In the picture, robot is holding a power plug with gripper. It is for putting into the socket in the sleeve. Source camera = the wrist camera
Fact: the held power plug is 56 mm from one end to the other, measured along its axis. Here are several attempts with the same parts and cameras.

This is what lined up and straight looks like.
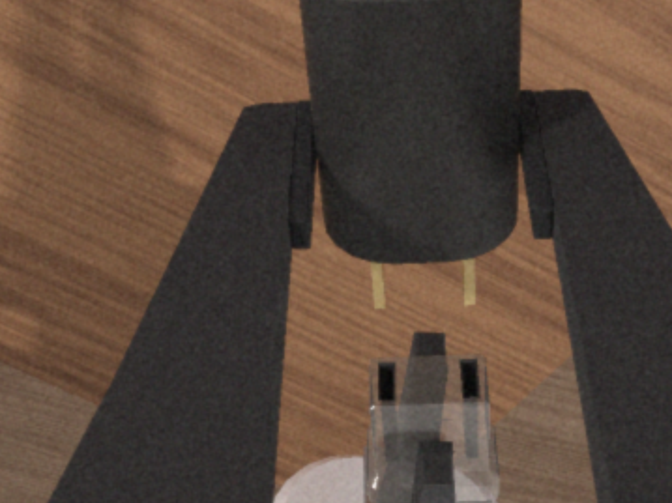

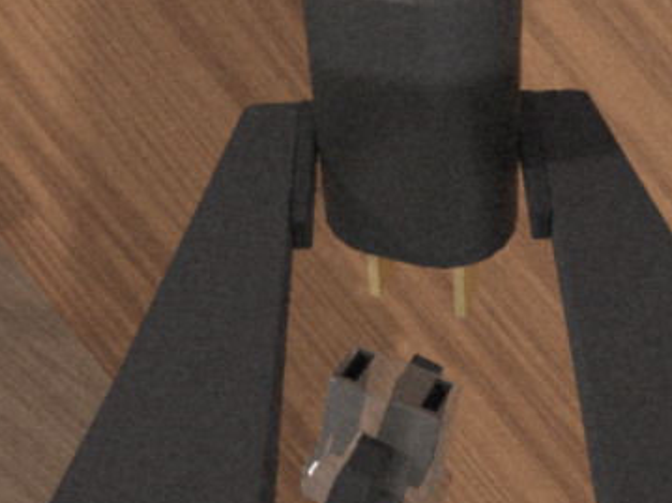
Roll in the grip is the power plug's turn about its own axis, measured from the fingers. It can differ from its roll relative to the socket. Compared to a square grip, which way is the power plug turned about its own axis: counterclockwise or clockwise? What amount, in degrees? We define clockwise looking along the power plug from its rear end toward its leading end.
Clockwise, 21°

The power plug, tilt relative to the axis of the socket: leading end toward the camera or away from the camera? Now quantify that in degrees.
Away, 12°

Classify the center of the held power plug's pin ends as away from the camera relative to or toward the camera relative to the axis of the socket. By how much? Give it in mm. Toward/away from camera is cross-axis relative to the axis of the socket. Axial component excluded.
Away, 0.9 mm

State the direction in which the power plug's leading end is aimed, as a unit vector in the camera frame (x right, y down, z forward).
[0.06, 0.81, 0.58]

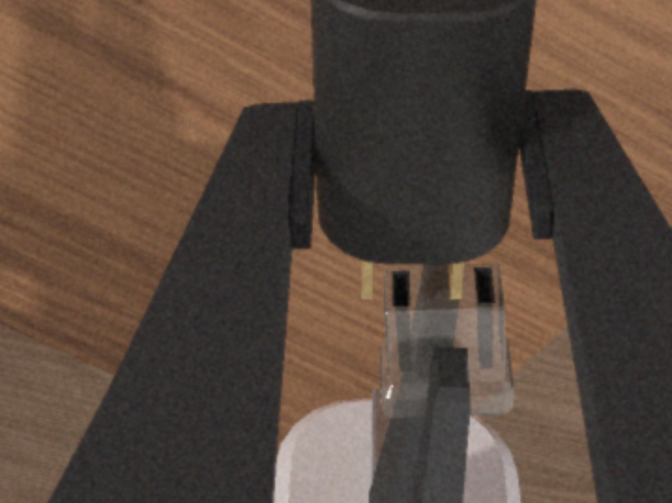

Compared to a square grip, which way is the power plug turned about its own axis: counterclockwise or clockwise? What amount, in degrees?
0°

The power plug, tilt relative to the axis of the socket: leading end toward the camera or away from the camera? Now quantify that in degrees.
Away, 4°

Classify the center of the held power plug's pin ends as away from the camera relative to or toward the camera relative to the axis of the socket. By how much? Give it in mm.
Toward, 5.6 mm

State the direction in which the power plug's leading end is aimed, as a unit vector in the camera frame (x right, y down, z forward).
[-0.01, 0.77, 0.64]

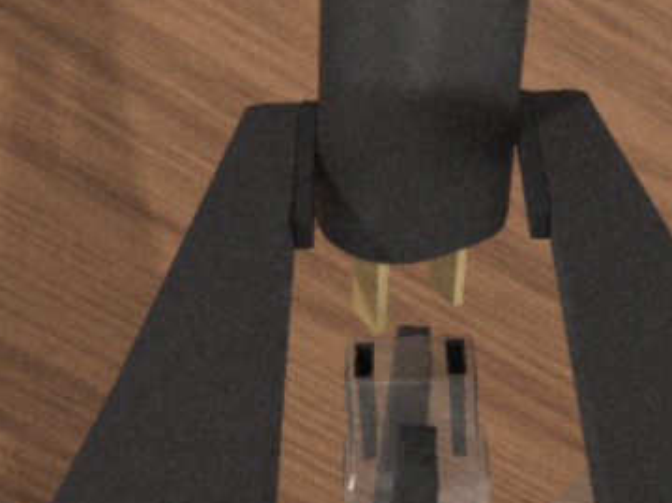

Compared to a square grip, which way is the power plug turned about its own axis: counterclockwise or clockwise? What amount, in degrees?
Counterclockwise, 32°

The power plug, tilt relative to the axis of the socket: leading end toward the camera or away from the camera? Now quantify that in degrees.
0°

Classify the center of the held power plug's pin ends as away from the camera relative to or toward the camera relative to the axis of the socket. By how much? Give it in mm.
Away, 3.8 mm

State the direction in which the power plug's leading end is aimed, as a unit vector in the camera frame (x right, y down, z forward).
[-0.03, 0.90, 0.44]

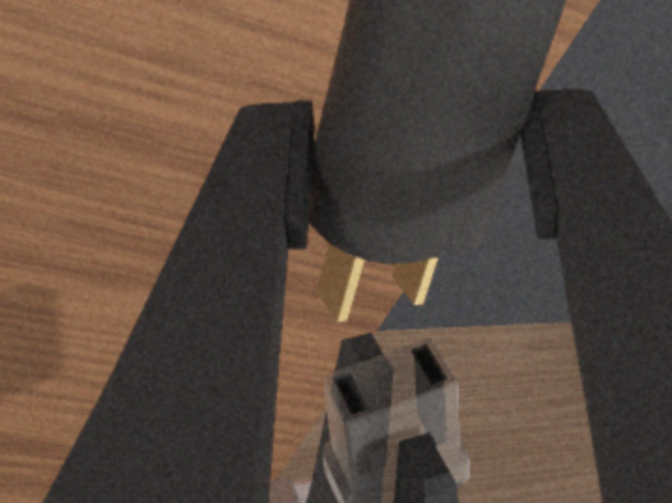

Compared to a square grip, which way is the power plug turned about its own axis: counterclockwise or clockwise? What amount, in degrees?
Counterclockwise, 31°

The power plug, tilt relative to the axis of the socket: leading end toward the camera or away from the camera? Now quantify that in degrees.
Toward, 5°

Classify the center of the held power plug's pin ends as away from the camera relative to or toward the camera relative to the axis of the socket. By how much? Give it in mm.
Away, 0.5 mm

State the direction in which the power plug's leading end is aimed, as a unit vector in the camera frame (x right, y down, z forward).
[-0.23, 0.85, 0.48]

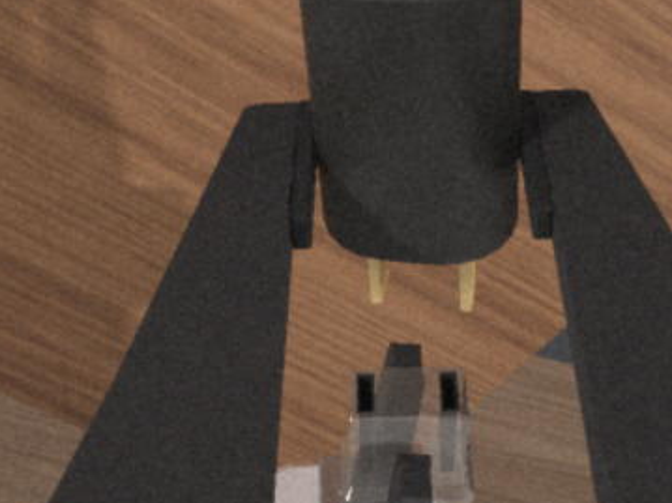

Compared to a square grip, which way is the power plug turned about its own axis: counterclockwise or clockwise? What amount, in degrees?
Clockwise, 10°

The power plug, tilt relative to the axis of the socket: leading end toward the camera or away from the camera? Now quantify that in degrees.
0°

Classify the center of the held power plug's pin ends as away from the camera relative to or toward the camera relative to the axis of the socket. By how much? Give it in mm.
Away, 2.3 mm

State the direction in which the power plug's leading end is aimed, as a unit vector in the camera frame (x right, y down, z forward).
[0.06, 0.81, 0.58]

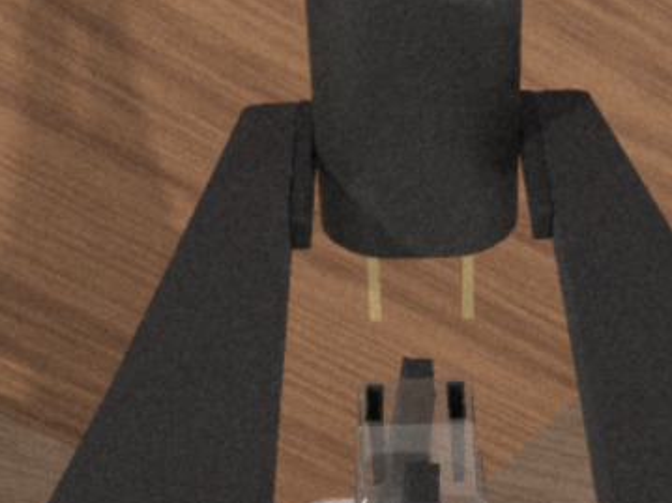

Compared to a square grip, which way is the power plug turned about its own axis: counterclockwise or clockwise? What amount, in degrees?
0°

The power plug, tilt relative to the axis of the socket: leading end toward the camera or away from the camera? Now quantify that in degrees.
Toward, 5°

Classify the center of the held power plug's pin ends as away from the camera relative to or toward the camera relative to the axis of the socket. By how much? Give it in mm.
Toward, 5.4 mm

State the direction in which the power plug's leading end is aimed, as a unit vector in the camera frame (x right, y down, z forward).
[0.04, 0.89, 0.46]

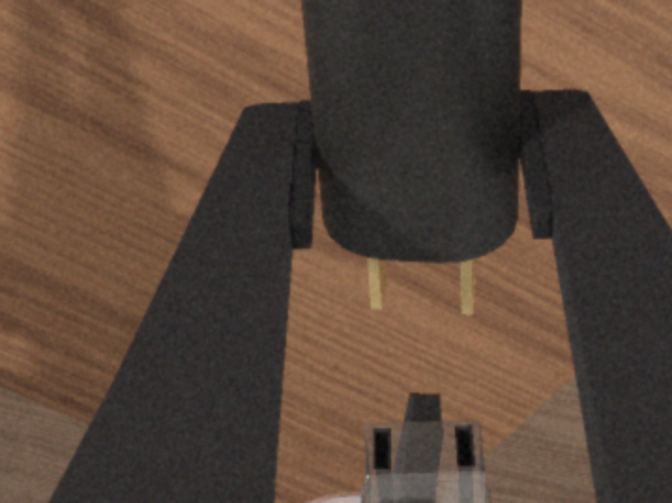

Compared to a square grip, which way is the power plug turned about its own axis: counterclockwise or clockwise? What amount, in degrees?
Clockwise, 8°

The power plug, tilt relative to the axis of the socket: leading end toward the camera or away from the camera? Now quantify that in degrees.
Toward, 3°

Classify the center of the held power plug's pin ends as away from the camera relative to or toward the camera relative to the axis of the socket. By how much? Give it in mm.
Away, 4.2 mm

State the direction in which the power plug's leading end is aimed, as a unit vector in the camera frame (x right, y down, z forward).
[0.05, 0.84, 0.54]
